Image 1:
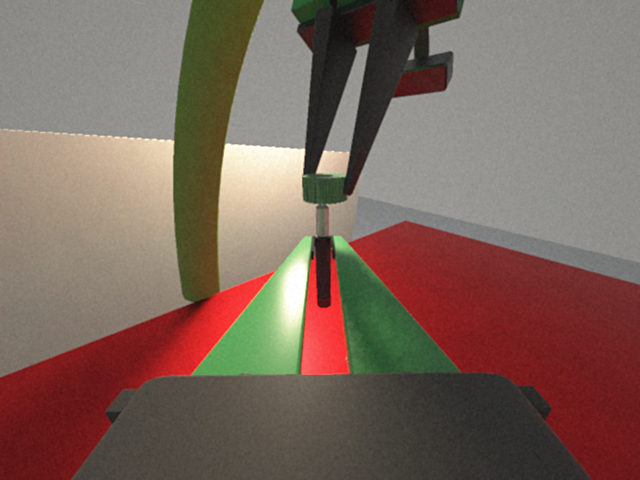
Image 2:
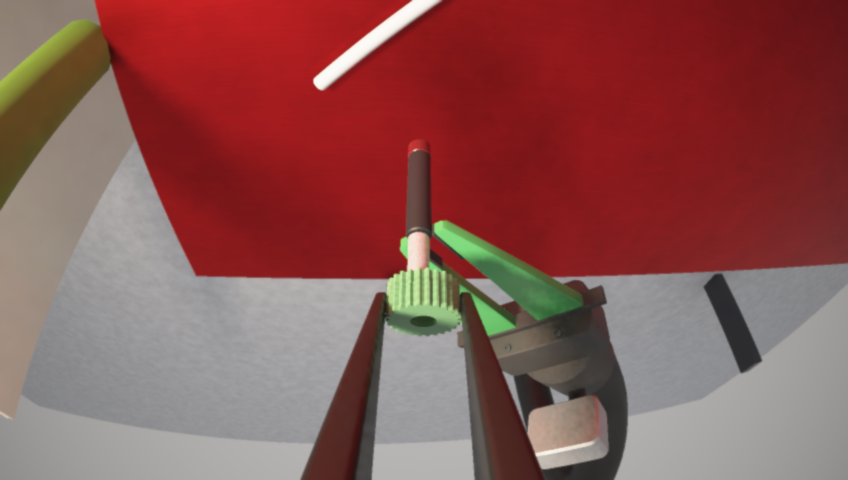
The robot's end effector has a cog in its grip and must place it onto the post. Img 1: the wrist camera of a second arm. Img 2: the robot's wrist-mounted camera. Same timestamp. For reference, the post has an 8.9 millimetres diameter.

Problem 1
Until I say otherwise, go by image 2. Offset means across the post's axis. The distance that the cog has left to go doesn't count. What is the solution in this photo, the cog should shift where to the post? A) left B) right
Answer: A
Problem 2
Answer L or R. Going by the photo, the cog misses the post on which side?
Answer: R
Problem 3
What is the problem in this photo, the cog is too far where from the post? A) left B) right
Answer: B
